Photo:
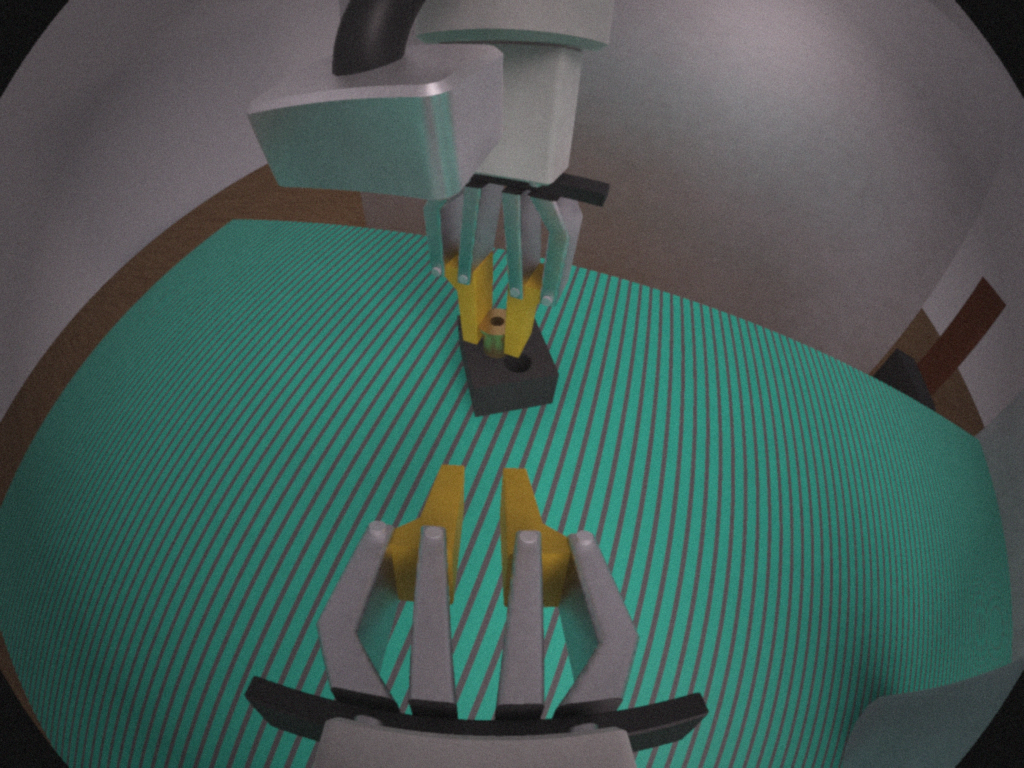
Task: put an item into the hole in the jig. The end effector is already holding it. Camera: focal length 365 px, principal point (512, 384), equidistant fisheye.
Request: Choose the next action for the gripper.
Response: Shift the item 13 mm right and 4 mm toward the camera. Then guide it straight in.
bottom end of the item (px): (496, 348)
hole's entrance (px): (517, 362)
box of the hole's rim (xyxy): [504, 352, 531, 372]
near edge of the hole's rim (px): (517, 372)
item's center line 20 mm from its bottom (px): (497, 323)
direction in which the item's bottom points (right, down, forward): [-0.04, 0.61, 0.79]
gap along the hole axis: 7 mm
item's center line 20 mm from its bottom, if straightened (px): (497, 322)
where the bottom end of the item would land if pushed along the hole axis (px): (496, 355)
